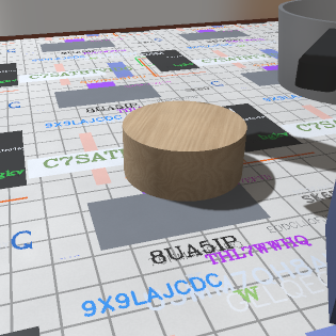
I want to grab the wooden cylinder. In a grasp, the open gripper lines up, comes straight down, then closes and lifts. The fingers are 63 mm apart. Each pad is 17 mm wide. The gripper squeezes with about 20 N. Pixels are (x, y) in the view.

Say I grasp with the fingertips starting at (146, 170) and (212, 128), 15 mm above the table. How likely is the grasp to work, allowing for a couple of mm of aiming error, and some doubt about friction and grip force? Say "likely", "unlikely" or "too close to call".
unlikely
